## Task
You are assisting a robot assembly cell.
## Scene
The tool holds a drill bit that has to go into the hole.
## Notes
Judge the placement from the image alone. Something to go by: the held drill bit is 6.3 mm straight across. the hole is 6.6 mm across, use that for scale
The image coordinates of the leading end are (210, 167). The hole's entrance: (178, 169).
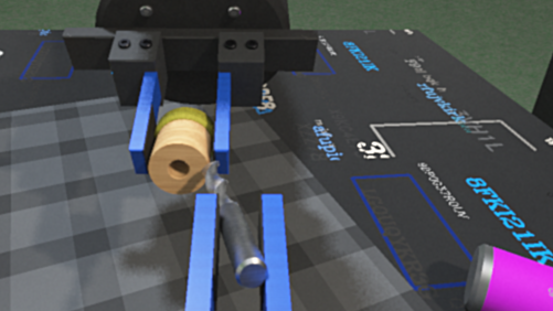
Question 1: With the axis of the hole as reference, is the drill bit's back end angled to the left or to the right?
right
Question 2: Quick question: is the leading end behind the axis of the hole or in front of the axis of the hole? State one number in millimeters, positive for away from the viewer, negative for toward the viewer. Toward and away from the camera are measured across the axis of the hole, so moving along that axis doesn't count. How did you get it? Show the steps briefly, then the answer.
Leading end at (210, 167), hole at (178, 169)
Gap along the axis ≈ 3.8 mm
Pushed straight in, it lands at (211, 160)
Its miss has a component of 13.3 px toward the viewer
Scale that way ≈ 2.67 px/mm
Offset = 13.3 / 2.67 = 5.0 mm
Answer: -5.0
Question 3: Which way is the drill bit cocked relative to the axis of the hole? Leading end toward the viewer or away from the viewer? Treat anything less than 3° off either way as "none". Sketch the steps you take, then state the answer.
Leading end at (210, 167)
50 mm back along its center line: (241, 247)
If it were straight, that would be at (196, 297)
The difference has a component of 47.4 px toward the viewer
At about 3.68 px/mm, that's 47.4 / 3.68 = 12.9 mm
Its back end leans asin(12.9 / 50) = 15° that way, so its leading end points away from the viewer
Answer: away
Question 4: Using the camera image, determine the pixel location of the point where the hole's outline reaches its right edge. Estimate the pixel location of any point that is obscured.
(189, 171)
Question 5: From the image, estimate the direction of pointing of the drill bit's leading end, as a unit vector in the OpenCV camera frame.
[-0.20, -0.14, 0.97]
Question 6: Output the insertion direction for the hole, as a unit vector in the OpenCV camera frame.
[-0.01, -0.37, 0.93]
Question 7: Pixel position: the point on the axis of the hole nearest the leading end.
(177, 176)
